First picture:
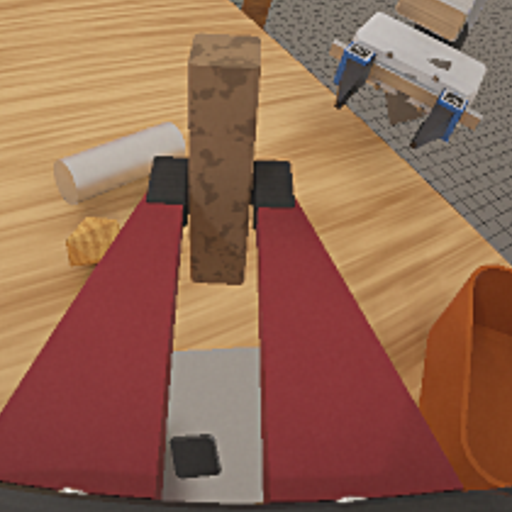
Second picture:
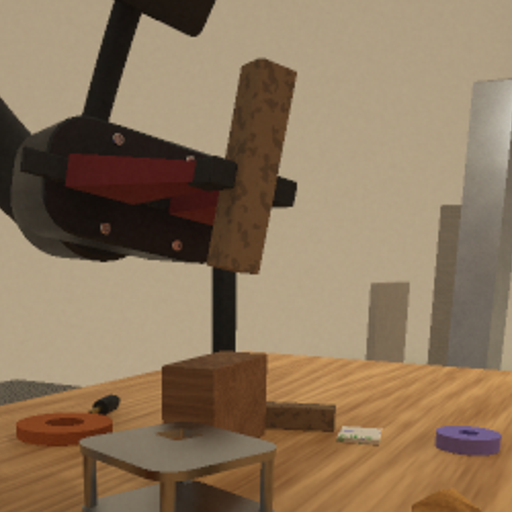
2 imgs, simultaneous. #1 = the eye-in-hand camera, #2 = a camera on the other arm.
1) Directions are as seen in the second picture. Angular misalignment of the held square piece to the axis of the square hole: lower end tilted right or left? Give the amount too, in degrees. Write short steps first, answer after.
Lower end at [232, 269]
50 mm back along its center line: [260, 115]
If it were straight, that would be at [234, 109]
The difference has a component of 26.7 px right
At about 3.07 px/mm, that's 26.7 / 3.07 = 8.7 mm
Its tail end leans asin(8.7 / 50) = 10° that way, so its lower end points left
=> left, 10°
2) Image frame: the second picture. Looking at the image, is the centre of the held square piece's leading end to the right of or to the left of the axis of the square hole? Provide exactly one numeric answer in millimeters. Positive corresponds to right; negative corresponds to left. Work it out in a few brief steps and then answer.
Lower end at [232, 269], square hole at [179, 434]
Gap along the axis ≈ 63.5 mm
Pushed straight in, it lands at [229, 449]
Its miss has a component of 50.3 px right
Scale that way ≈ 2.64 px/mm
Offset = 50.3 / 2.64 = 19.1 mm
=> 19.1
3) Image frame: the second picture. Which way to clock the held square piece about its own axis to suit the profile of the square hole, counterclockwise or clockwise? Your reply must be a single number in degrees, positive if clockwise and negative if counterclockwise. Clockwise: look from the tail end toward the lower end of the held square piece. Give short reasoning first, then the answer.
Across its lower end, its midline runs from [213, 265] to [250, 273]
Matched to the square hole, that would run from [216, 266] to [247, 273]
So it's rolled about 15° clockwise
=> -15
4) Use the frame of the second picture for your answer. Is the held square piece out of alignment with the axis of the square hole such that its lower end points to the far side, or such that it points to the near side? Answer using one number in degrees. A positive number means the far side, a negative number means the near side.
-3
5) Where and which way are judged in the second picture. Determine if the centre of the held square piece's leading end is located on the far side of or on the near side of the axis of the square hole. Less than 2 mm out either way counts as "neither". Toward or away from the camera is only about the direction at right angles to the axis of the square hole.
near side
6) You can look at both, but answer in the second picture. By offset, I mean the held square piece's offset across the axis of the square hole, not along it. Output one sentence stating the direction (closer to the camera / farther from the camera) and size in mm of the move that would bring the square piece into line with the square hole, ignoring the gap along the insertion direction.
Move it 23.8 mm farther from the camera.
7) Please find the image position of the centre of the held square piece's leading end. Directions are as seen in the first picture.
[218, 263]
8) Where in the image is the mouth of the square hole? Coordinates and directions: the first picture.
[195, 455]
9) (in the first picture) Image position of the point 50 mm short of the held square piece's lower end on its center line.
[223, 107]
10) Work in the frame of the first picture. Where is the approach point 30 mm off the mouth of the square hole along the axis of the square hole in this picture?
[213, 419]
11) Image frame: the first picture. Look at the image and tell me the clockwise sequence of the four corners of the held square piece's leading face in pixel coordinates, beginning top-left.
[194, 243], [245, 246], [244, 285], [189, 282]
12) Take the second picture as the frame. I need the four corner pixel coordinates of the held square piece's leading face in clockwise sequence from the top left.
[204, 265], [223, 266], [260, 274], [240, 273]
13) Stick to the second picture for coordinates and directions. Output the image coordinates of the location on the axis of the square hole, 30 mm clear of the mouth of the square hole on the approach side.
[179, 358]
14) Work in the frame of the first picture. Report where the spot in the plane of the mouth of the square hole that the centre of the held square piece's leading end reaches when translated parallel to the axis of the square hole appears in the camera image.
[182, 376]
